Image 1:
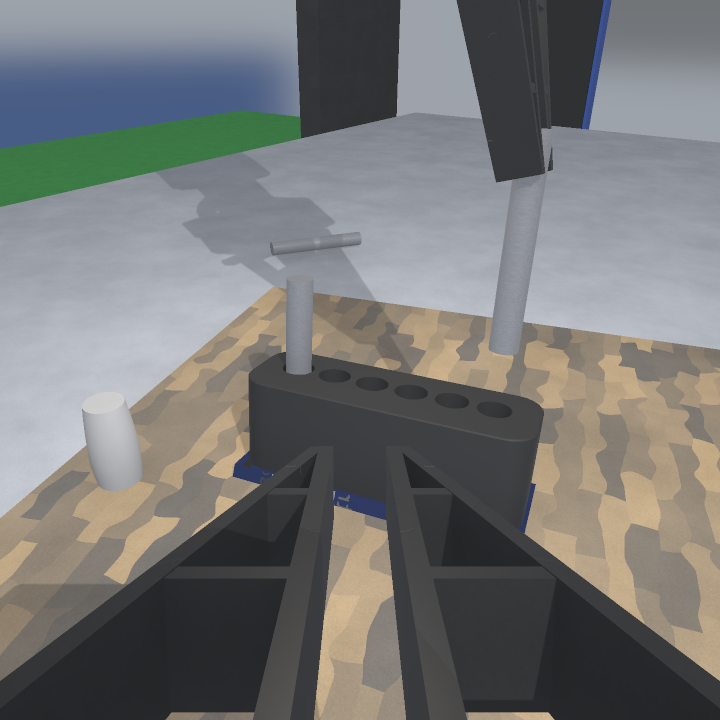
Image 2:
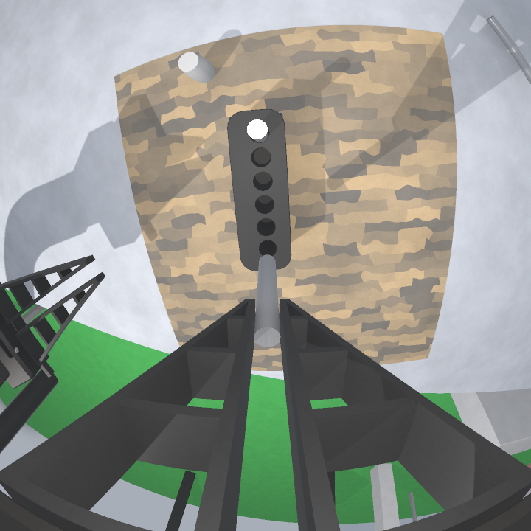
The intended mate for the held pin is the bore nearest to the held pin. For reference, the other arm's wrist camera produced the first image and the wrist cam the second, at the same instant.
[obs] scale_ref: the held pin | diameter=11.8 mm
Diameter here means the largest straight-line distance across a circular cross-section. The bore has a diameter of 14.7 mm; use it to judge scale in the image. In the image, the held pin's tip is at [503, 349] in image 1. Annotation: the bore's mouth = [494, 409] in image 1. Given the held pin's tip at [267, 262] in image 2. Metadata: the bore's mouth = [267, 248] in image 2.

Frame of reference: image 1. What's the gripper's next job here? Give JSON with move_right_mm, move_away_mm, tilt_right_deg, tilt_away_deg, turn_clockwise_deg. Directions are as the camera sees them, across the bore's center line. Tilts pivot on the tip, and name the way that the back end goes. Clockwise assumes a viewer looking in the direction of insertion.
{"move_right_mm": 0.1, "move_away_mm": 0.5, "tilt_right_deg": 0, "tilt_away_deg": 0, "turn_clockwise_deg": 0}
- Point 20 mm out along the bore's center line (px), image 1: [501, 365]
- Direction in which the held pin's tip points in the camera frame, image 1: [-0.05, 0.92, 0.39]
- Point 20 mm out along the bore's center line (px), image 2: [267, 258]
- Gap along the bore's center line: 26.9 mm
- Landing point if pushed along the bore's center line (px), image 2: [267, 248]
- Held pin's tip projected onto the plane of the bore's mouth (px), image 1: [494, 410]
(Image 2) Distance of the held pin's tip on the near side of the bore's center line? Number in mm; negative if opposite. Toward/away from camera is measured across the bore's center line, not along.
0.0
